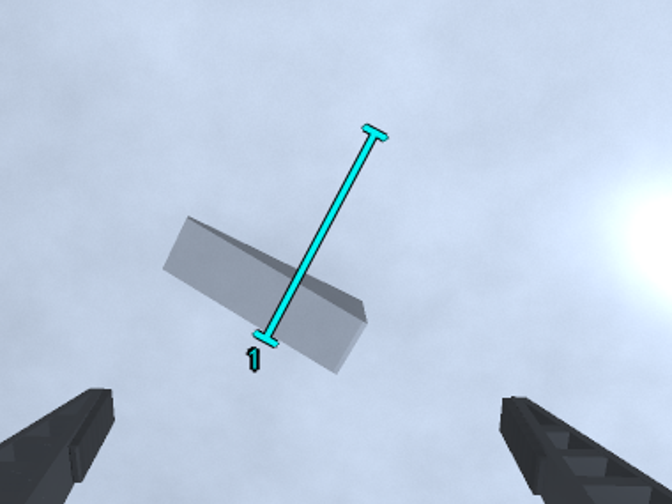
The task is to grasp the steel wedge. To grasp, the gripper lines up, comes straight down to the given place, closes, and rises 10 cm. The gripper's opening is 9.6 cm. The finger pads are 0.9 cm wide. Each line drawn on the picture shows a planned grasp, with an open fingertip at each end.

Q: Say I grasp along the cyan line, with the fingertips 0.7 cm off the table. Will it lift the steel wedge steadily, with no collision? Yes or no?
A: Yes
